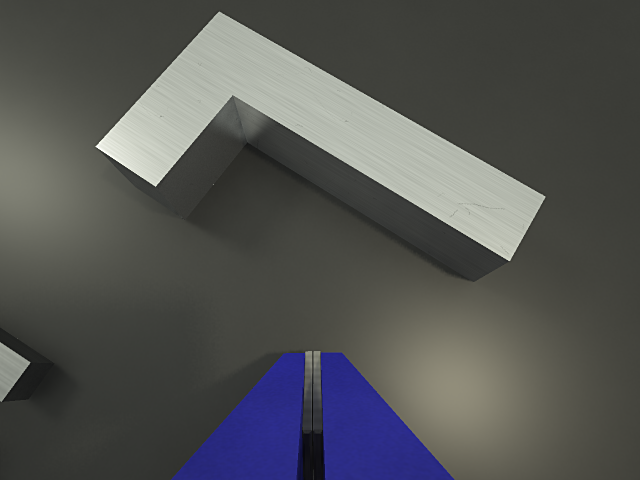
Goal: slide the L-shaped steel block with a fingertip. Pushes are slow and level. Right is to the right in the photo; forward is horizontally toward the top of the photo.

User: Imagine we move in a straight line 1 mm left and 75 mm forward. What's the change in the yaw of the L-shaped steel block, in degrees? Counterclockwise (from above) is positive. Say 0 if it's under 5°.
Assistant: 28
